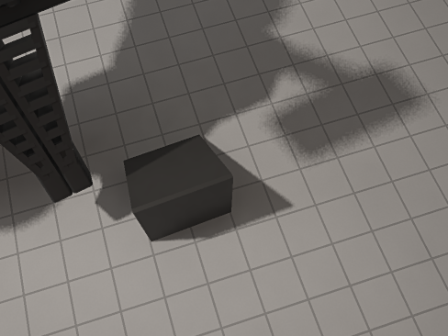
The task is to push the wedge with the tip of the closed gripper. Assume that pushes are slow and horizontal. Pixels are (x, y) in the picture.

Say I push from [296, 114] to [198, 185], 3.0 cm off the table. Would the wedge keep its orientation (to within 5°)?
No
